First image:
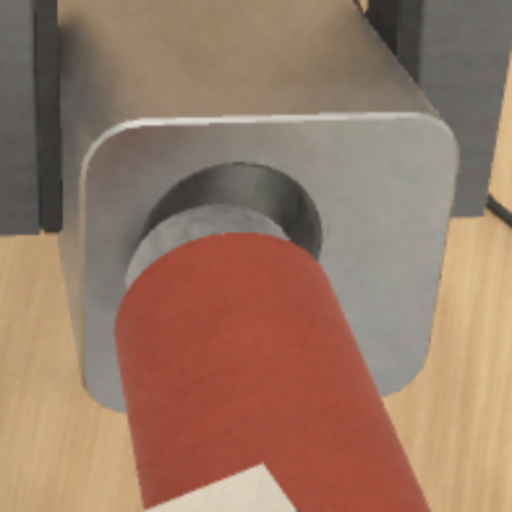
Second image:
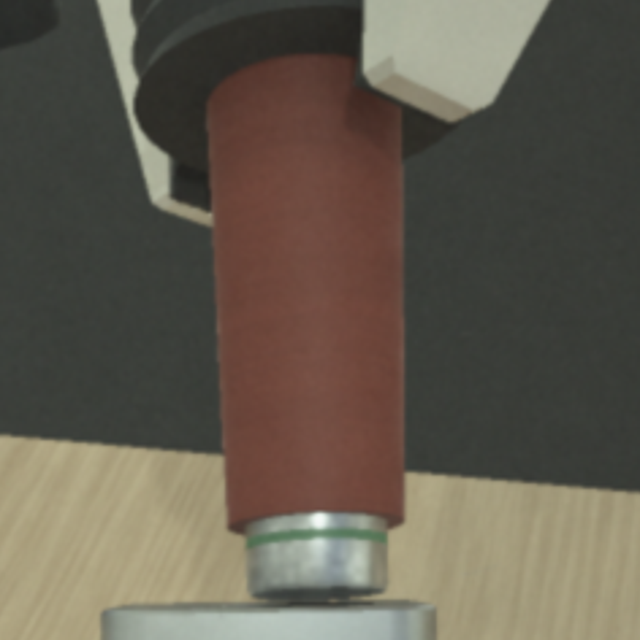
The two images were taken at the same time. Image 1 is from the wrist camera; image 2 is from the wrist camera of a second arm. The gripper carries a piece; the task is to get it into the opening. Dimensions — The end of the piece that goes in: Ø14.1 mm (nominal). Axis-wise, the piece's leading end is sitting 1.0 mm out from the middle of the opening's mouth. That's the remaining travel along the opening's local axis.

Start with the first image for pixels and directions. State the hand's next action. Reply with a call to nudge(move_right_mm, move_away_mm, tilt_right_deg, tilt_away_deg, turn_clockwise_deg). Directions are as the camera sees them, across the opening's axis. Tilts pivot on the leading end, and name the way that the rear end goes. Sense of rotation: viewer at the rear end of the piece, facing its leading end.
nudge(2.3, -0.9, 2, -7, 0)
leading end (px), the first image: (209, 271)
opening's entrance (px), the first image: (231, 247)
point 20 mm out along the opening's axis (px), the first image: (283, 383)
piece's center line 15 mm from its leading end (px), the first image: (245, 392)
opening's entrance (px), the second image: (299, 604)
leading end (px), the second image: (317, 594)
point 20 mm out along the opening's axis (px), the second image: (297, 397)
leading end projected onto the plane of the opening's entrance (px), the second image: (317, 603)
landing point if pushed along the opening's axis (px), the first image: (207, 266)
